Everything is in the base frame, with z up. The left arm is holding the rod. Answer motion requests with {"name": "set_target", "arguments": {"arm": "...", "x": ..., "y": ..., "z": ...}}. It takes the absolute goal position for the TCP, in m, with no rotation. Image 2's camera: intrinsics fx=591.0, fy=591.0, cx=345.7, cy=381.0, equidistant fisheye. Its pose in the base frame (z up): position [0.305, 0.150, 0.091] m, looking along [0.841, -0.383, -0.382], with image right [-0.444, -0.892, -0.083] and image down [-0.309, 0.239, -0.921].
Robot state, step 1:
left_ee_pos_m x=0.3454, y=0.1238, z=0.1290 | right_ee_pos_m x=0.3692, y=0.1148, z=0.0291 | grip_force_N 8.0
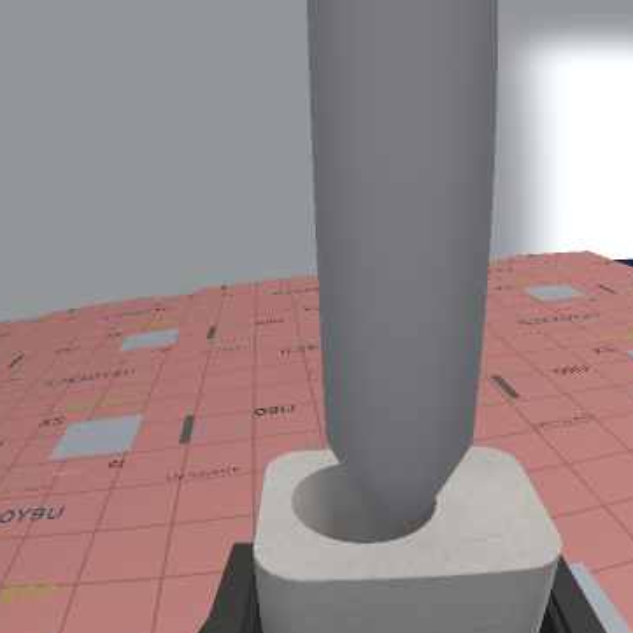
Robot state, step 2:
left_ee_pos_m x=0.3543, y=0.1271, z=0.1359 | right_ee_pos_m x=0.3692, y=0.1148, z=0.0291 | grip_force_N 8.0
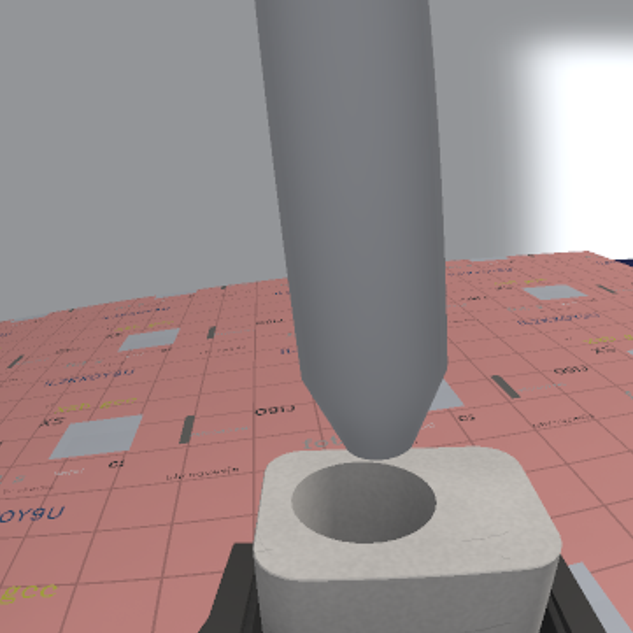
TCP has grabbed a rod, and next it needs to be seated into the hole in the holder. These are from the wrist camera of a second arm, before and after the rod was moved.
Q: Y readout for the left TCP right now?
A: 0.1271 m
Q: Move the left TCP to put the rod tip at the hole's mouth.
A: {"name": "set_target", "arguments": {"arm": "left", "x": 0.3574, "y": 0.1283, "z": 0.1261}}
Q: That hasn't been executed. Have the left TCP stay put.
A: {"name": "set_target", "arguments": {"arm": "left", "x": 0.3543, "y": 0.1271, "z": 0.1359}}
